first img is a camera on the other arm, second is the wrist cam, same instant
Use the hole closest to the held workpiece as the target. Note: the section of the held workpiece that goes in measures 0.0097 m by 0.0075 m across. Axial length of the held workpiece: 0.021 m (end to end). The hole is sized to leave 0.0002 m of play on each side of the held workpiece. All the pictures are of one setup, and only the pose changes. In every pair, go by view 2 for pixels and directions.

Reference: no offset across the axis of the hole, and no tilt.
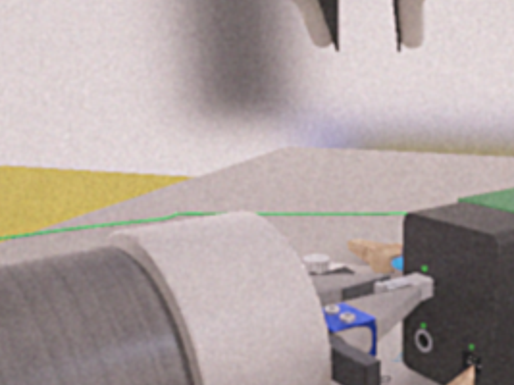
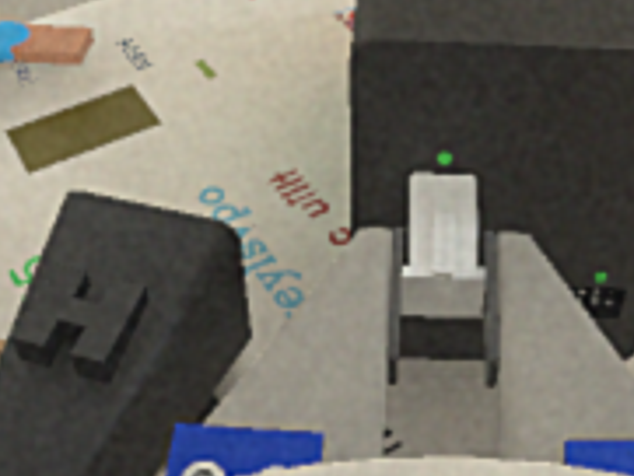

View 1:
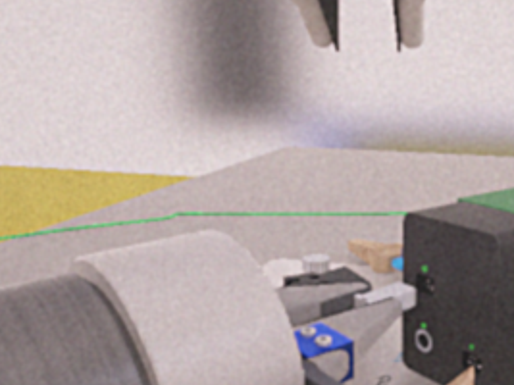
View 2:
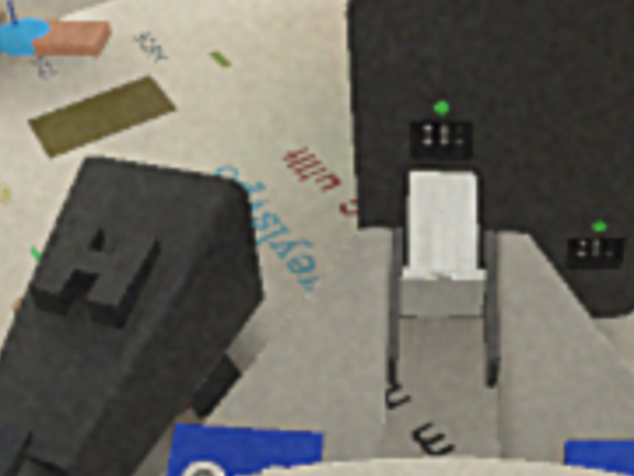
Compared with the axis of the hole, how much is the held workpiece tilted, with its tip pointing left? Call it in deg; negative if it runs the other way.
1

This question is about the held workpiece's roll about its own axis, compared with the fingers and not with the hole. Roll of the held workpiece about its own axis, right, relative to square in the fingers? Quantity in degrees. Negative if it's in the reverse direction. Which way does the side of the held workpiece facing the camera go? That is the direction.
0

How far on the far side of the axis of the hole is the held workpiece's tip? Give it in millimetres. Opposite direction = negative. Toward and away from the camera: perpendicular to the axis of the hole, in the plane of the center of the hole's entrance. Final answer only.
1.4

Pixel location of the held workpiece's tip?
(441, 189)

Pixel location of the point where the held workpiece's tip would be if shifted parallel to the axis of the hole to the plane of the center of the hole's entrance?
(441, 147)

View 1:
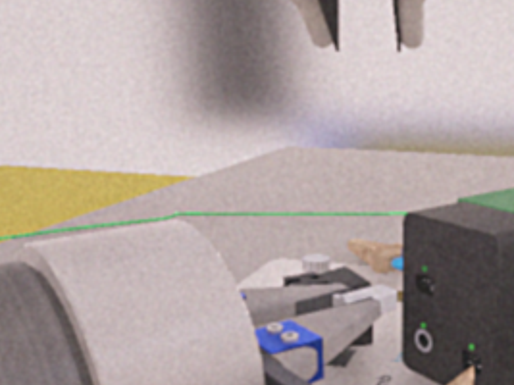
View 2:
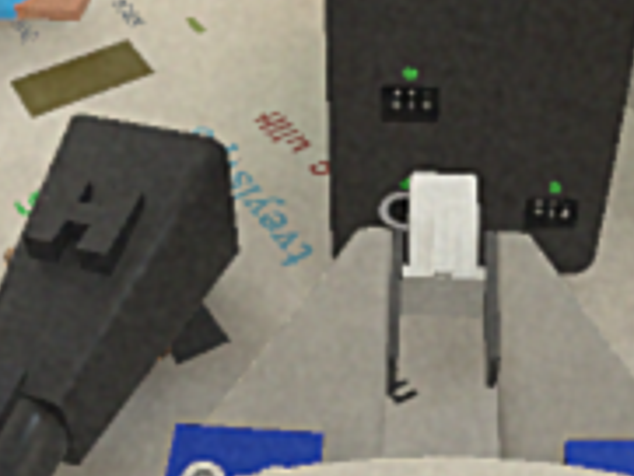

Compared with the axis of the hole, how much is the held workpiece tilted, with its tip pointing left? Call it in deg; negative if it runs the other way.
-1

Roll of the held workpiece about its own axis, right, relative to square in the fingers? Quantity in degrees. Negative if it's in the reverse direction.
1

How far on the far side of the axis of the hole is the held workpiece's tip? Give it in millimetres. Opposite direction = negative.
-1.7

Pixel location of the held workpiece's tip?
(442, 191)

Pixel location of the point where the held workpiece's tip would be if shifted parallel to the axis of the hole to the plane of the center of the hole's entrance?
(440, 96)

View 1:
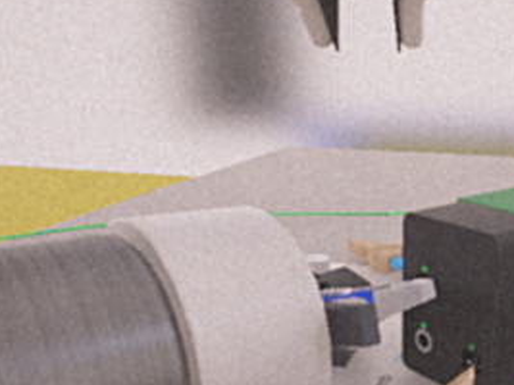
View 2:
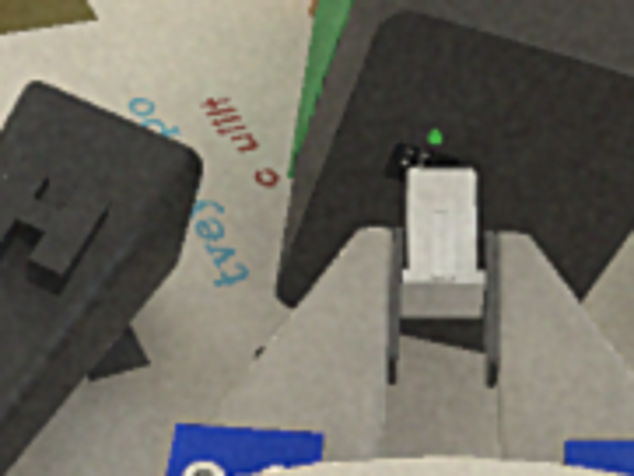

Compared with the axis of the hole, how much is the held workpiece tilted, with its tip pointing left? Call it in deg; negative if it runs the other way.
2

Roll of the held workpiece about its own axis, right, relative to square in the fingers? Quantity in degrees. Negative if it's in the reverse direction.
0

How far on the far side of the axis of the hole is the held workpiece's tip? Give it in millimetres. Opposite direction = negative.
1.0

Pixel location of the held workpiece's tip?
(439, 184)

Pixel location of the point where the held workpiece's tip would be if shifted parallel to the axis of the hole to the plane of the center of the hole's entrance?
(440, 172)

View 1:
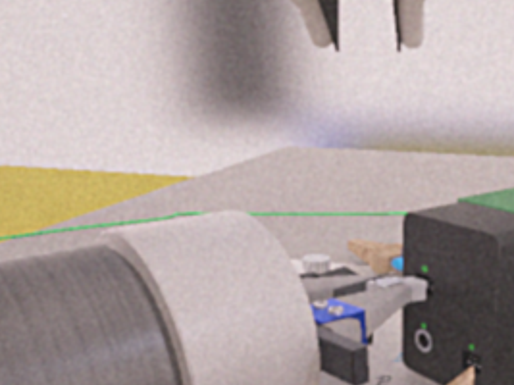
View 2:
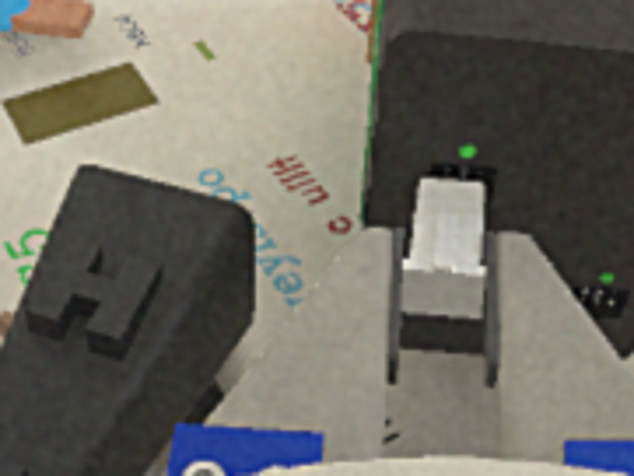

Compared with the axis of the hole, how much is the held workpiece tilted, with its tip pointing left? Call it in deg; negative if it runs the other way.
-4

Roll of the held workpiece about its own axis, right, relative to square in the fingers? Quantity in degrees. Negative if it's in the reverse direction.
0

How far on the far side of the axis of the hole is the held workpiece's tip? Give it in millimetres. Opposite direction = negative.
1.2

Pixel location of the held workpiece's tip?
(451, 199)

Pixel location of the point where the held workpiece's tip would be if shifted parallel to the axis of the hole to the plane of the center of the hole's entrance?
(451, 189)

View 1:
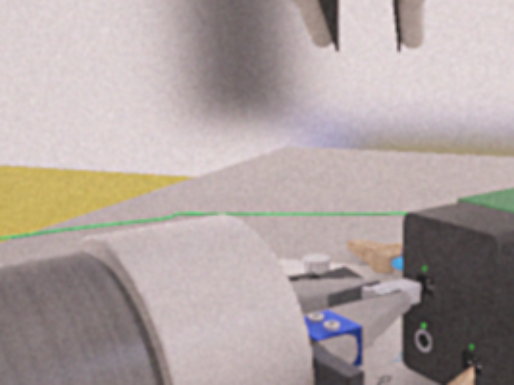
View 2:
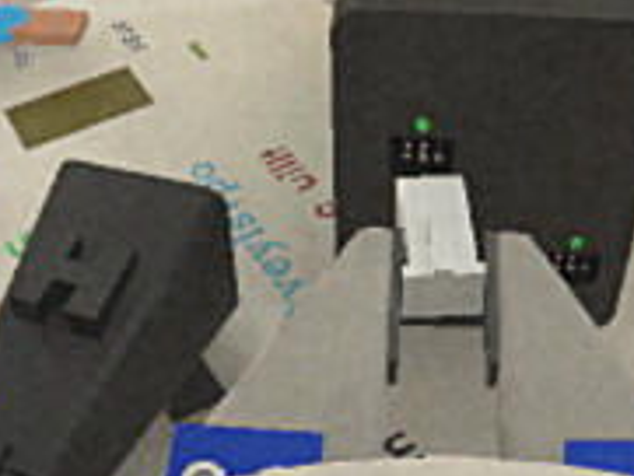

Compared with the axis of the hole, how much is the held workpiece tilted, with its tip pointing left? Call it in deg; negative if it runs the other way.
6

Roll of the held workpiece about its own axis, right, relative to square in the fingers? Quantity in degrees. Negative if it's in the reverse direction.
0

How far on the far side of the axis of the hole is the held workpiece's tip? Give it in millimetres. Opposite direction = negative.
0.0

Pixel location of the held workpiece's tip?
(429, 195)

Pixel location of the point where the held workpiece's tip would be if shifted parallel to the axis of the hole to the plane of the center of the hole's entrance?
(429, 157)
